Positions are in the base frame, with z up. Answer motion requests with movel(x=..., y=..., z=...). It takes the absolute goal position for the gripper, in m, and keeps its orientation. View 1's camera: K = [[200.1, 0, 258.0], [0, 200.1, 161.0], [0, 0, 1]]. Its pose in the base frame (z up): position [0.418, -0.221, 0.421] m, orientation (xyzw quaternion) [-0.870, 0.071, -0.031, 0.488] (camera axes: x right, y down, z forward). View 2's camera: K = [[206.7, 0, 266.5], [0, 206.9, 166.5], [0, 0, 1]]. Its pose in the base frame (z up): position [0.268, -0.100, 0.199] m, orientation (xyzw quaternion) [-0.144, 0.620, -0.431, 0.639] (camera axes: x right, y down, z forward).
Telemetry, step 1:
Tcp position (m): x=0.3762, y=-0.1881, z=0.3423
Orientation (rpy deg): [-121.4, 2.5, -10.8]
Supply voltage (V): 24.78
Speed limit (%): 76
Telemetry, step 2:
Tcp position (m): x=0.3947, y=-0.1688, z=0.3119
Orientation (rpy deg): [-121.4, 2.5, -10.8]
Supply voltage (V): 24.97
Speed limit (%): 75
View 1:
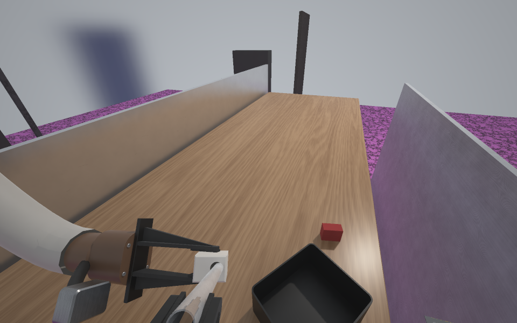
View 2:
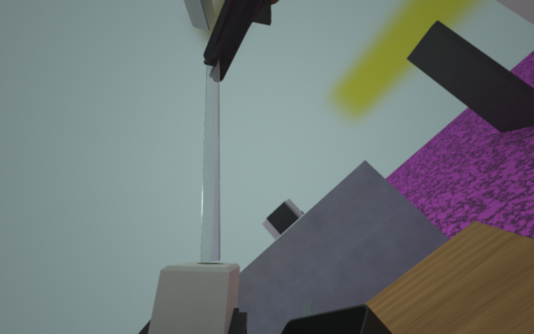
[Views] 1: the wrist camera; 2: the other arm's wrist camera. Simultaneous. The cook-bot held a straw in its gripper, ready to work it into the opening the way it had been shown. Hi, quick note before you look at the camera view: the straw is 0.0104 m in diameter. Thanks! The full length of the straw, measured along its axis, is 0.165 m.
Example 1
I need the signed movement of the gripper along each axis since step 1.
x=0.0185, y=0.0193, z=-0.0304
